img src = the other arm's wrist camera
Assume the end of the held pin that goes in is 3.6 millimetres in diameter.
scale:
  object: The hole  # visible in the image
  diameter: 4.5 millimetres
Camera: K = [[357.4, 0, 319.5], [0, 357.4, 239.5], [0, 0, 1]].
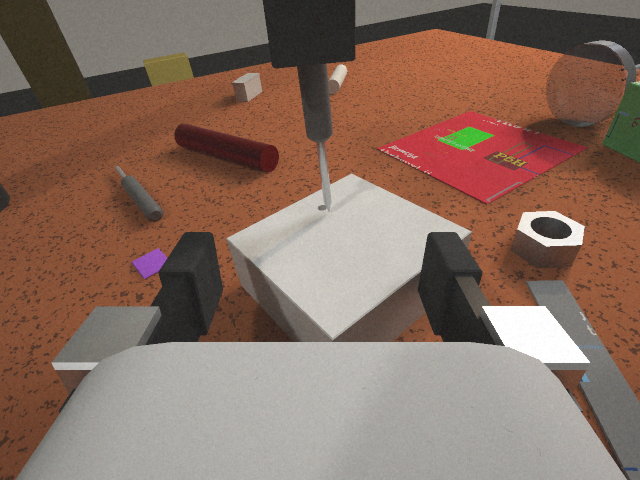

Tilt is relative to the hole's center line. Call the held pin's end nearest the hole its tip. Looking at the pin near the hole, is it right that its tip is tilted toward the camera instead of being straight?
Yes
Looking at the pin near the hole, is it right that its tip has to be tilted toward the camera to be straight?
No
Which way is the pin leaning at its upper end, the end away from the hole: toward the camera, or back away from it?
Back away from it
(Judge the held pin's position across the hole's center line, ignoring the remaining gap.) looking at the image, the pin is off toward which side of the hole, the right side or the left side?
the right side
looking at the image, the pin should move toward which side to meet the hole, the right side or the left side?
the left side
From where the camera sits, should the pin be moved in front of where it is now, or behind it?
behind
